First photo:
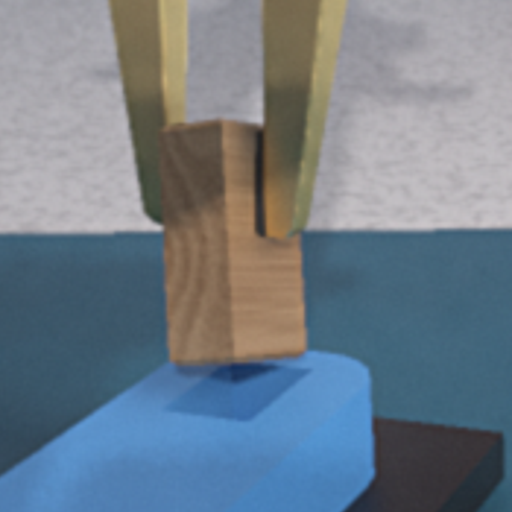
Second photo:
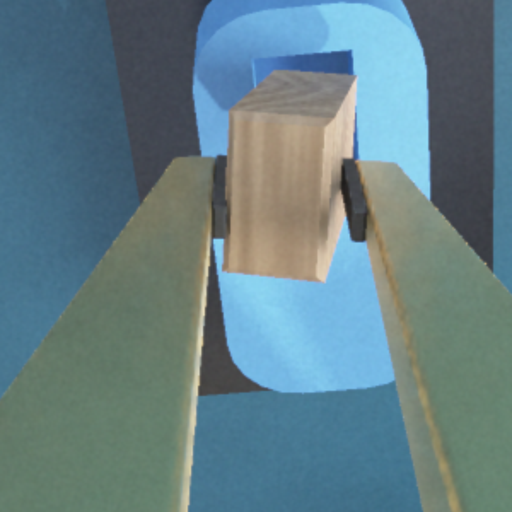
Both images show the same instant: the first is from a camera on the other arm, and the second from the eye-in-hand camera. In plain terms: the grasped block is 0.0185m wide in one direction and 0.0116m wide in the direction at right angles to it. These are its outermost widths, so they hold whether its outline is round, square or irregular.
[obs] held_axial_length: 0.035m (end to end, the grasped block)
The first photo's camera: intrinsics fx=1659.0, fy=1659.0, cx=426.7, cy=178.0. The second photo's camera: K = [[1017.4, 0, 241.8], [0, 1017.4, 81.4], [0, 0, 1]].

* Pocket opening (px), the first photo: (238, 389)
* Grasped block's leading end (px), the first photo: (239, 361)
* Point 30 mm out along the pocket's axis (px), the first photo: (226, 195)
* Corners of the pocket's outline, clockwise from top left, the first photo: (160, 410), (229, 359), (312, 369), (248, 422)
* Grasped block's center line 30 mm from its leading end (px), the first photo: (228, 161)
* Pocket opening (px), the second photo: (307, 120)
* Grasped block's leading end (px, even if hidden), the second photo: (313, 135)
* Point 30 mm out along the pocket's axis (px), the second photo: (322, 236)
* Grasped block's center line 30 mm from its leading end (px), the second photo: (282, 187)
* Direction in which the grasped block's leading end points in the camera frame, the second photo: [0.18, -0.14, 0.97]
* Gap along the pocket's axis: 4.5 mm
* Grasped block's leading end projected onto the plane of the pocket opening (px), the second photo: (311, 121)
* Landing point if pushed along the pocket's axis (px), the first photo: (241, 390)
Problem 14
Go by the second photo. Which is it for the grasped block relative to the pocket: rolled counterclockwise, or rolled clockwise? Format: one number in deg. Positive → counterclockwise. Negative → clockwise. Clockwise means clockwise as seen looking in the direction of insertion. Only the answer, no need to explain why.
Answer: -7.0
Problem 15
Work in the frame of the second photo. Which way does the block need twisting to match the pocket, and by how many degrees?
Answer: Counterclockwise, 7.0°
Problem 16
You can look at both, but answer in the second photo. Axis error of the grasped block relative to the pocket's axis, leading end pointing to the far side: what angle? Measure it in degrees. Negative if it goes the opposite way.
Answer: 18.1
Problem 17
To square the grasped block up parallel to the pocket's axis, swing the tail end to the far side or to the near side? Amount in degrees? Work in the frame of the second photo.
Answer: Far side, 18.1°
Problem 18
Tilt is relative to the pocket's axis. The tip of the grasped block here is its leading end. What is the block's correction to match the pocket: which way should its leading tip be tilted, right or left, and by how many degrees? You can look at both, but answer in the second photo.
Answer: Left, 8.1 degrees
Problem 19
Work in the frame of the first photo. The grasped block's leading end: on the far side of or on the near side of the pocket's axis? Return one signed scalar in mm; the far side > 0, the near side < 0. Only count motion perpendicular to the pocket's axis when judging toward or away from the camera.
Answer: -0.4
